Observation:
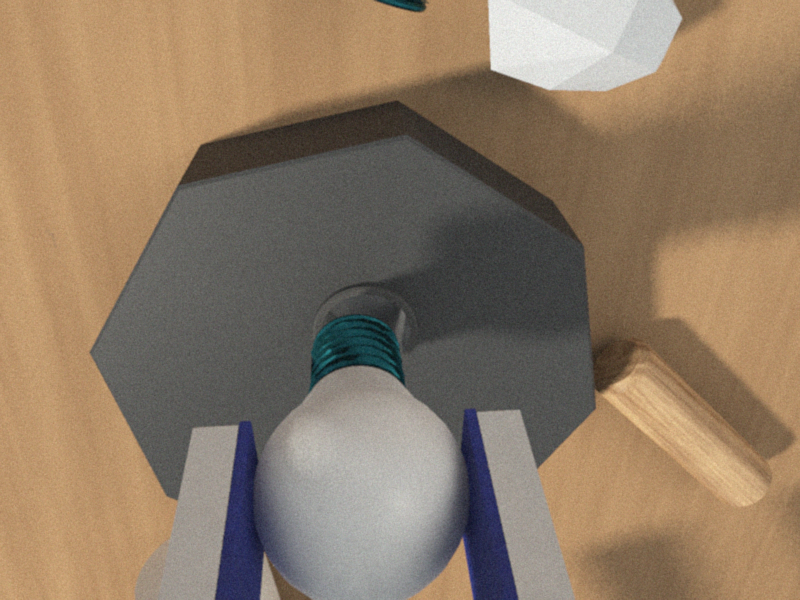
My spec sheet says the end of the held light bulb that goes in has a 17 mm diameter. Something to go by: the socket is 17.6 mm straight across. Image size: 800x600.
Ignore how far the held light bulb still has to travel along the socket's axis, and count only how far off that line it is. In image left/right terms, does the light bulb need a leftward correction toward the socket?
No
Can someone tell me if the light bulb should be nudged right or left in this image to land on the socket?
It should be nudged right.
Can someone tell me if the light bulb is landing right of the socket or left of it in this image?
It's landing left of it.
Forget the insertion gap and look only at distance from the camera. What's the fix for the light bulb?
Move it away from the camera.
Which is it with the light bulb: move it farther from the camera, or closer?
Move it farther from the camera, 1 mm.
